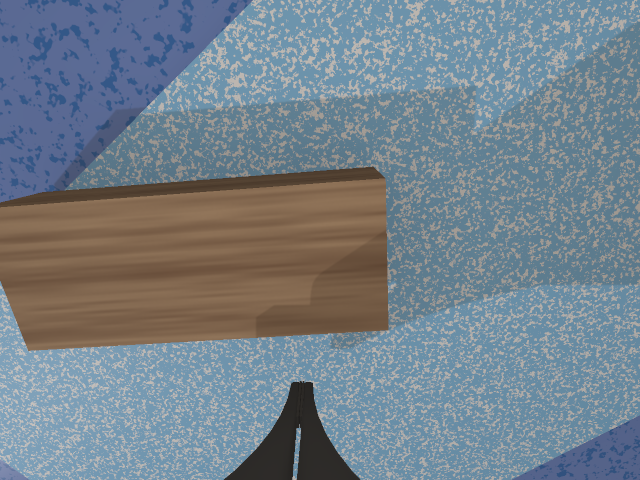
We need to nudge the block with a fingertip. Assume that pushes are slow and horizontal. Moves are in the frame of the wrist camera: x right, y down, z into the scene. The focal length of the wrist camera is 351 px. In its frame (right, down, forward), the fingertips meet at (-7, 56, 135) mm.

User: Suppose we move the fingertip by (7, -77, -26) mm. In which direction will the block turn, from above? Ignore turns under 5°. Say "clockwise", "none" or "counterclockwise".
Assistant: counterclockwise

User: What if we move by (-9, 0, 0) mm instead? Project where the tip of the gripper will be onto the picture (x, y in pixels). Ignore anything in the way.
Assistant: (280, 386)

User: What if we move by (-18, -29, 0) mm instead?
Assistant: (254, 311)
